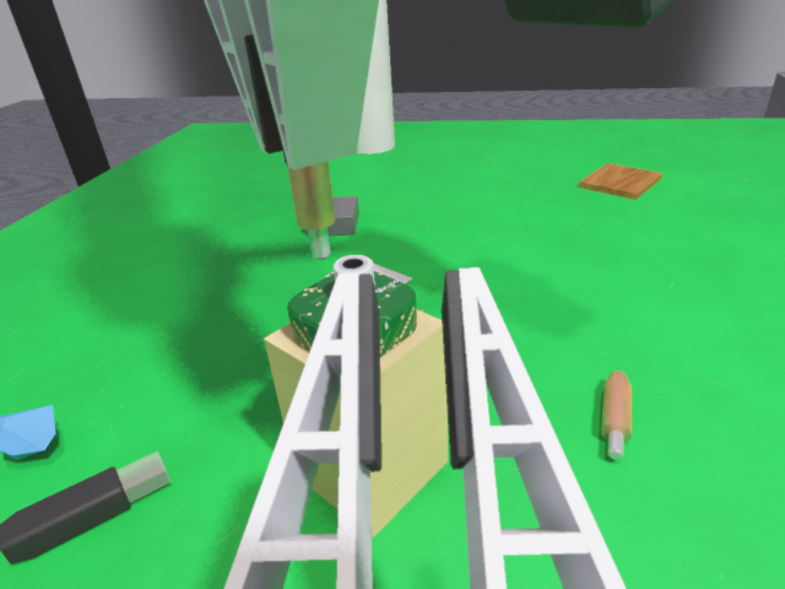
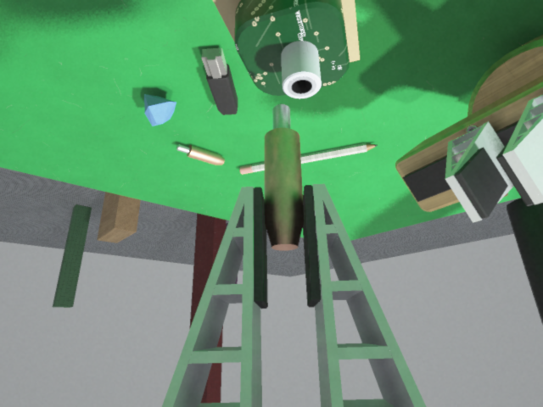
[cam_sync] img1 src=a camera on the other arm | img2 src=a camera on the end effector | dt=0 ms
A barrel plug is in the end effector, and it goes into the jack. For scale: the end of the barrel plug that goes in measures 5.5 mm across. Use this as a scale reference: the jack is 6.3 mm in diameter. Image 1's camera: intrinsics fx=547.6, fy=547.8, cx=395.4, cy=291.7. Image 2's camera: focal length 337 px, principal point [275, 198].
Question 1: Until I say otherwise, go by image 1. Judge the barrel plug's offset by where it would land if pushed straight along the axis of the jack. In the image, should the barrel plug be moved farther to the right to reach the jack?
Yes

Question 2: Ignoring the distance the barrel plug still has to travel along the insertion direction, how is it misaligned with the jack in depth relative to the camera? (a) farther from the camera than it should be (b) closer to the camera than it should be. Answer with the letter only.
a

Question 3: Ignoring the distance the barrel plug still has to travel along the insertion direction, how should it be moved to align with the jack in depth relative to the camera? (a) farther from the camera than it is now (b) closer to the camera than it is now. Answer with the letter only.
b
